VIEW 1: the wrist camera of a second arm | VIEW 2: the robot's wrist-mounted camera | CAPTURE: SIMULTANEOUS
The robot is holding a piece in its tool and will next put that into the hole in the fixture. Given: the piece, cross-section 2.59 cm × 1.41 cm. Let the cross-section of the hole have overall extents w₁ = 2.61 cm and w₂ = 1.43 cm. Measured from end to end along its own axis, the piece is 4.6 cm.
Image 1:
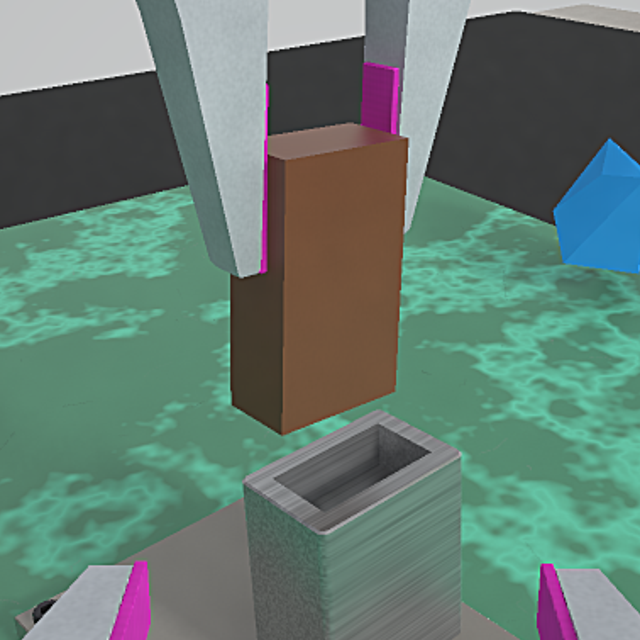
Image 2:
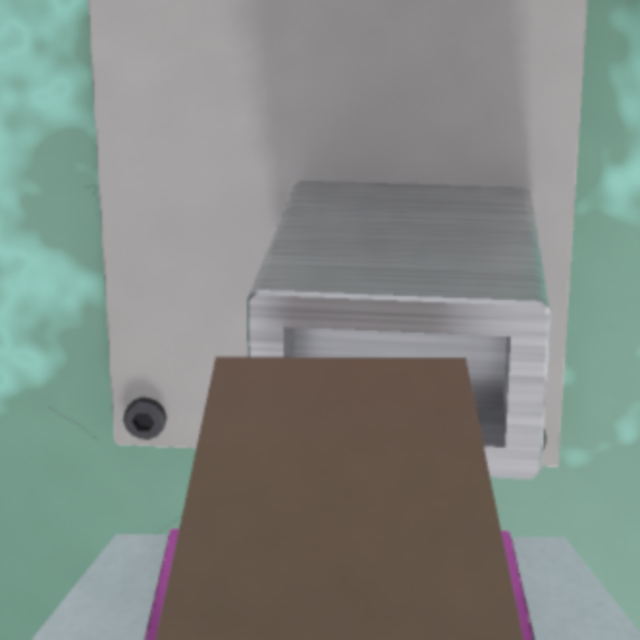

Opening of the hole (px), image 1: (353, 465)
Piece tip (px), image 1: (314, 398)
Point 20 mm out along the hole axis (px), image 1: (348, 367)
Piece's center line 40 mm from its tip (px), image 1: (319, 176)
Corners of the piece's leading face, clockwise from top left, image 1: (230, 404), (342, 365), (395, 391), (282, 436)
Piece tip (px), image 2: (340, 417)
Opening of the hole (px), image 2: (395, 387)
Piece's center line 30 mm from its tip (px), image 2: (339, 596)
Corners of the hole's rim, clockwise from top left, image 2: (283, 327), (511, 336), (505, 447), (284, 436)
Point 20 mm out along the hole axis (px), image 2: (385, 478)
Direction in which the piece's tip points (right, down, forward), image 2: [0.01, -0.32, 0.95]
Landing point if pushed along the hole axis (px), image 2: (351, 357)
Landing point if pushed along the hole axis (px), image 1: (318, 468)
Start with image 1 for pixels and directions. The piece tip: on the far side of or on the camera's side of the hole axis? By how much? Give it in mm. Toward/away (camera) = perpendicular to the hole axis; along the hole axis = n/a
0 mm
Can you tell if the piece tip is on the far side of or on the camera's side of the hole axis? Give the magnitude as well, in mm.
0 mm
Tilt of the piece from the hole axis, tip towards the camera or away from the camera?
Towards
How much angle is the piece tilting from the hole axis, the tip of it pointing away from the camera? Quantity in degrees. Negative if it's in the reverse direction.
-3
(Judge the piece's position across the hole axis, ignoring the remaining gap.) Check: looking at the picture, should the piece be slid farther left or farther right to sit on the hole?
Farther right
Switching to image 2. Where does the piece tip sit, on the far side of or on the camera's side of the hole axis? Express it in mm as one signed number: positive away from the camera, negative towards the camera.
-3
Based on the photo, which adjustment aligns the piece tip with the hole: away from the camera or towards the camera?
Away
